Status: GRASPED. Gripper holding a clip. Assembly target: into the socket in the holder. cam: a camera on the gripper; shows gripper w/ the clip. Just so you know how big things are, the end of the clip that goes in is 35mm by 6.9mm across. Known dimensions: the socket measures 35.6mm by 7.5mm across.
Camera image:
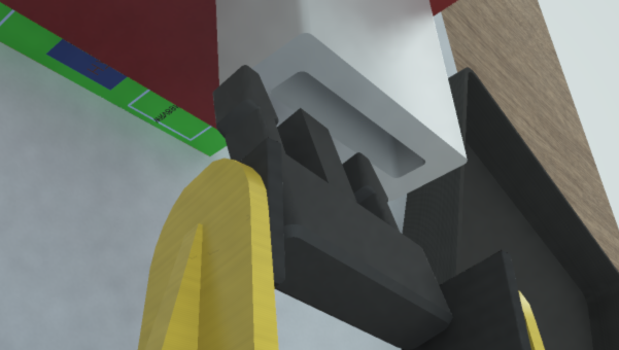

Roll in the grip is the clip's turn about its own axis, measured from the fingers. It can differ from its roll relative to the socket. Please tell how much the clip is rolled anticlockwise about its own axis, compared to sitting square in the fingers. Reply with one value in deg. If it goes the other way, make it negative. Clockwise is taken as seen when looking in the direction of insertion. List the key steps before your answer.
Across its leading end, its midline runs from [281, 142] to [313, 116]
Square in the fingers, that would run from [284, 144] to [310, 114]
So it's rolled about 12° clockwise
So: -12

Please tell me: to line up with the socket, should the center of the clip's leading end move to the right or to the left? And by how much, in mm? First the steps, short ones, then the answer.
Leading end at [297, 129], socket at [354, 130]
Gap along the axis ≈ 5.9 mm
Pushed straight in, it lands at [294, 100]
Its miss has a component of 55.6 px to the left
Scale that way ≈ 6.01 px/mm
Offset = 55.6 / 6.01 = 9.3 mm
So: Right, 9.3 mm

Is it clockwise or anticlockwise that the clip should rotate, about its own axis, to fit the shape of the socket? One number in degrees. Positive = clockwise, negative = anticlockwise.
-3

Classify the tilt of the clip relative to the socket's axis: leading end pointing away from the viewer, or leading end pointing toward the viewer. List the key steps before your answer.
If it were straight, the clip would be seen about 52° from end-on
It's seen about 45° from end-on
Its rear end leans 52 - 45 = 7° toward the viewer, so its leading end points away from the viewer
So: Away

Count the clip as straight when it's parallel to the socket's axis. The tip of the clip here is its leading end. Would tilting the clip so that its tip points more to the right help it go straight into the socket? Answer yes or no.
yes

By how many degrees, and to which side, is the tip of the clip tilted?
10° to the left

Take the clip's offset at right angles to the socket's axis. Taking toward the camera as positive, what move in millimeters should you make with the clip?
-9.7 mm

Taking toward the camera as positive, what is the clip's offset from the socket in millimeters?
9.7 mm
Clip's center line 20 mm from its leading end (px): [331, 224]
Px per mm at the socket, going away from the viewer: 3.6
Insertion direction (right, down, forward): [-0.10, -0.87, 0.49]
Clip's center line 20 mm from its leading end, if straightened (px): [308, 239]
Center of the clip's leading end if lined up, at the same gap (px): [358, 158]
